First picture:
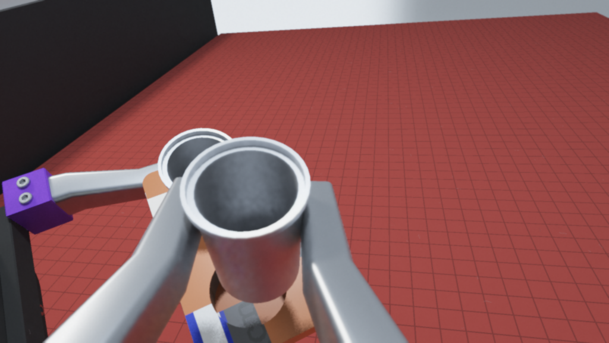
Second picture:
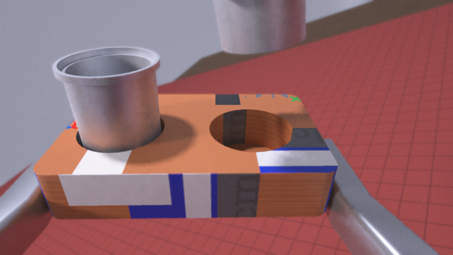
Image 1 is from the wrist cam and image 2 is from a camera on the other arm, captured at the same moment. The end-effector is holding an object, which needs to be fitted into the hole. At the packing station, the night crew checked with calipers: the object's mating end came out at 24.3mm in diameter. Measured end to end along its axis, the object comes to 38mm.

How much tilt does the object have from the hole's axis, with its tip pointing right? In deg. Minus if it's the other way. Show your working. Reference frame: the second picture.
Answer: Tip at (262, 41)
10 mm back along its center line: (259, 4)
If it were straight, that would be at (265, 4)
The difference has a component of 6.3 px left
At about 3.64 px/mm, that's 6.3 / 3.64 = 1.7 mm
Its back end leans asin(1.7 / 10) = 10° that way, so its tip points right
=> 10

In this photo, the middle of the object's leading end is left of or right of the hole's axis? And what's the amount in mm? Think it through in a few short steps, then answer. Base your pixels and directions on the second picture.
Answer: Tip at (262, 41), hole at (250, 128)
Gap along the axis ≈ 27.2 mm
Pushed straight in, it lands at (256, 122)
Its miss has a component of 5.1 px right
Scale that way ≈ 2.99 px/mm
Offset = 5.1 / 2.99 = 1.7 mm
=> Right, 1.7 mm

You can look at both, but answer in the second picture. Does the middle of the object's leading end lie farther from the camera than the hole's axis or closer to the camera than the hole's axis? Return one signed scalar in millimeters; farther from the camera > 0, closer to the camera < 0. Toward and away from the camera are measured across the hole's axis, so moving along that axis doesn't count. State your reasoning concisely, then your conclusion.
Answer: The second picture: tip at (262, 41), hole at (250, 128)
The first picture: tip at (258, 263), hole at (248, 286)
Let g be the gap along the axis, d the offset away from the second picture's camera, and s the offset to the right in the second picture
s ≈ 1.7 mm
In the second picture it looks 25.7 mm out along the axis: 0.86 g + 0.5 d - 0.01 s = 25.7
In the first picture it looks 4.3 mm across the axis (right is positive): 1.0 d + 0.02 s = 4.3
Solving: g = 27.4 mm, d = 4.3 mm
=> 4.3

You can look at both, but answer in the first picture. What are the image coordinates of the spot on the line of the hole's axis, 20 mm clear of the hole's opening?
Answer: (244, 269)

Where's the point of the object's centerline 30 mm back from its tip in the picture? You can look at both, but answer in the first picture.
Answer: (249, 202)

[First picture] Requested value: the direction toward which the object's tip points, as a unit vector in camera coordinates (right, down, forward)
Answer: [0.00, 0.65, 0.76]

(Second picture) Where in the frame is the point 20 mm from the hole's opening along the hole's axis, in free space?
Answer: (254, 69)

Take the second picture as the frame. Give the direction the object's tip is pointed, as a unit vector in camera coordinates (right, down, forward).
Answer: [0.16, 0.86, 0.49]

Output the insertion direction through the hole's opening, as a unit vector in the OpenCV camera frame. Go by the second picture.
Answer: [-0.01, 0.86, 0.51]

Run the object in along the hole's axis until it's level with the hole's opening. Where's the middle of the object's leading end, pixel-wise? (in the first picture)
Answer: (261, 288)

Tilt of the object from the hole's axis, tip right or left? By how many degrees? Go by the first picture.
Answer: Right, 1°
